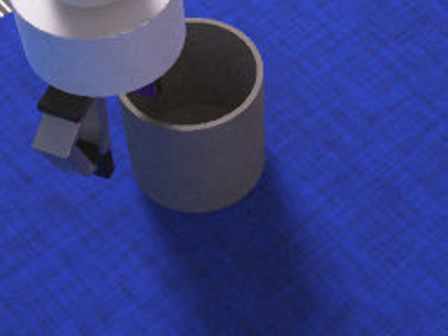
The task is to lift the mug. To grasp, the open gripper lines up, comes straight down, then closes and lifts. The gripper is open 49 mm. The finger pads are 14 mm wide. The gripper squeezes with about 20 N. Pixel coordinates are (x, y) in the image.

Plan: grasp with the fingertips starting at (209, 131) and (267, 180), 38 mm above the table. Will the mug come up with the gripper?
Yes
